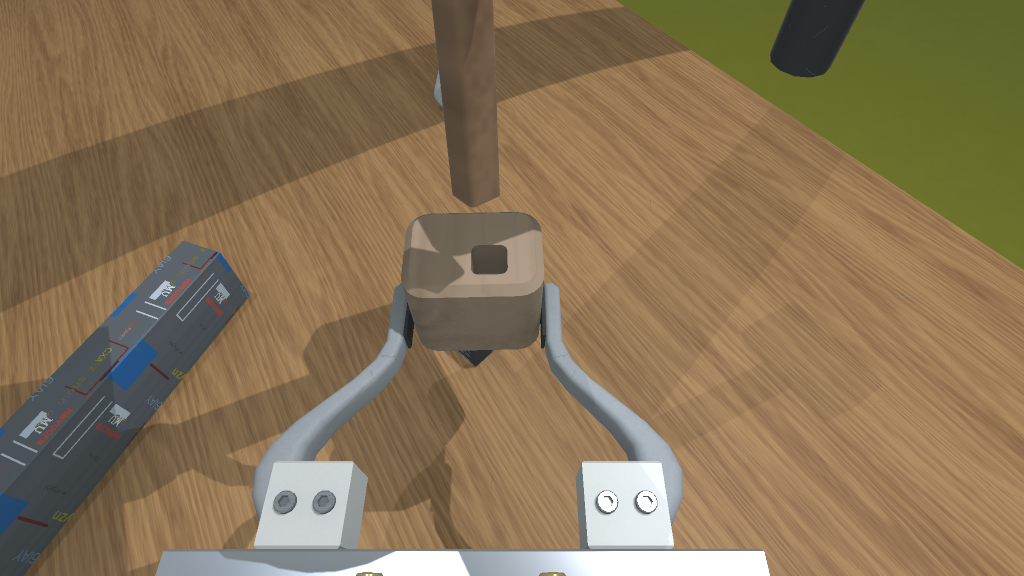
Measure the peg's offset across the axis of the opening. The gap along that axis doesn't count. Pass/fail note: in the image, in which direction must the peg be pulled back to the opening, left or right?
Right

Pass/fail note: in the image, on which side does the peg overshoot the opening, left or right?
Left

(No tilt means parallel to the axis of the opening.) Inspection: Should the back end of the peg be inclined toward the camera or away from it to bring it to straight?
The back end should be inclined 13.5° toward the camera.

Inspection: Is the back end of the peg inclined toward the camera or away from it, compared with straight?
The back end is inclined 13.5° away from the camera.

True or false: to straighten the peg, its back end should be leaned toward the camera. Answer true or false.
true
